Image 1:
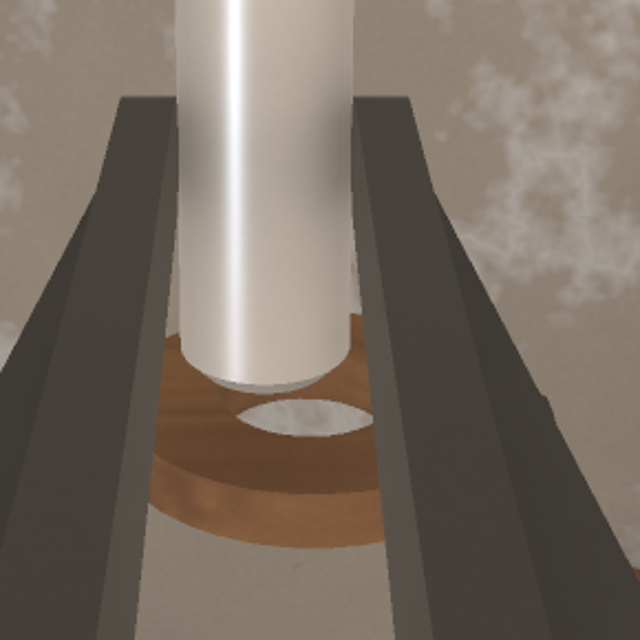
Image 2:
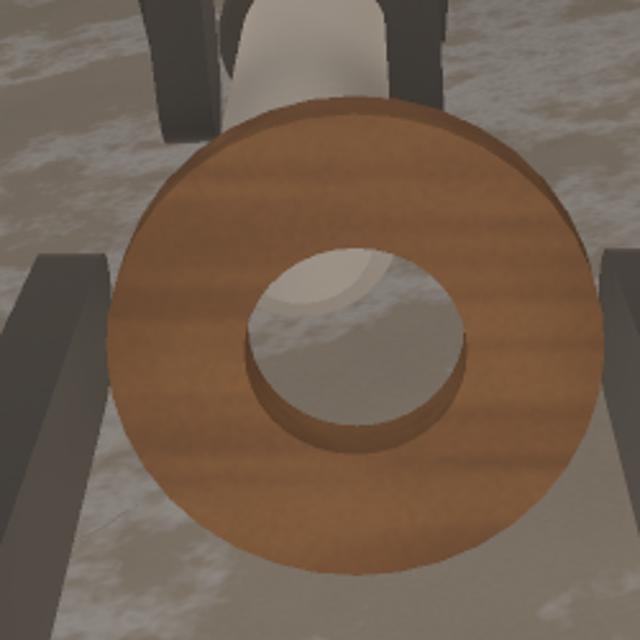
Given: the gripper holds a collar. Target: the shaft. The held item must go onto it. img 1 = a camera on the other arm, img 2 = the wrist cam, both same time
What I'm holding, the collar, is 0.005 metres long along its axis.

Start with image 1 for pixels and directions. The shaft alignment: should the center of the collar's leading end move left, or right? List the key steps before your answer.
Leading end at (307, 392), shaft at (265, 362)
Gap along the axis ≈ 6.4 mm
Pushed straight on, it lands at (307, 334)
Its miss has a component of 42.4 px right
Scale that way ≈ 10.22 px/mm
Offset = 42.4 / 10.22 = 4.1 mm
Answer: Left
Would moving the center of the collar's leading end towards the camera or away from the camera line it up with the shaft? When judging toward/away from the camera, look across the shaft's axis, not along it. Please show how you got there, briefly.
Image 1: leading end at (307, 392), shaft at (265, 362)
Image 2: leading end at (356, 326), shaft at (300, 234)
Let g be the gap along the axis, d the offset away from image 1's camera, and s the offset to the right in image 1
s ≈ 4.1 mm
In image 1 it looks 3.0 mm out along the axis: 0.89 g - 0.46 d + 0.01 s = 3.0
In image 2 it looks 7.0 mm out along the axis: 0.35 g + 0.92 d - 0.15 s = 7.0
Solving: g = 6.4 mm, d = 5.9 mm
Answer: Towards
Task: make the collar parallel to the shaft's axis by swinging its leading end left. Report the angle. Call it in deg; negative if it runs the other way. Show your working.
Leading end at (307, 392)
10 mm back along its center line: (305, 481)
If it were straight, that would be at (306, 481)
The difference has a component of 0.9 px left
At about 9.83 px/mm, that's 0.9 / 9.83 = 0.1 mm
Its back end leans asin(0.1 / 10) = 1° that way, so its leading end points right
Answer: 1
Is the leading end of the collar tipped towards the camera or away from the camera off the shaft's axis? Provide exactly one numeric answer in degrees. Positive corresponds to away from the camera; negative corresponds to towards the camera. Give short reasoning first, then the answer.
Leading end at (307, 392)
10 mm back along its center line: (305, 481)
If it were straight, that would be at (306, 481)
The difference has a component of 0.5 px towards the camera
At about 5.29 px/mm, that's 0.5 / 5.29 = 0.1 mm
Its back end leans asin(0.1 / 10) = 1° that way, so its leading end points away from the camera
Answer: 1
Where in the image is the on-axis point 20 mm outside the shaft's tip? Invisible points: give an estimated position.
(265, 545)
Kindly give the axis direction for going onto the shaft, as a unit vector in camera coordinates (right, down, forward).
[0.00, -0.96, -0.27]
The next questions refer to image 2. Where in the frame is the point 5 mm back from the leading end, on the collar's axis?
(355, 351)
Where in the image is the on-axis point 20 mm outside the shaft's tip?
(293, 330)
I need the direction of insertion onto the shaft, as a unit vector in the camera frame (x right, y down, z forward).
[-0.02, -0.30, 0.95]
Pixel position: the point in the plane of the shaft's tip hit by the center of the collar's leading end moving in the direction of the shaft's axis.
(356, 296)
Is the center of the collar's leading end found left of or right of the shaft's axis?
Right
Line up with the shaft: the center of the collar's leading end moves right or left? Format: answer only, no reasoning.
Left
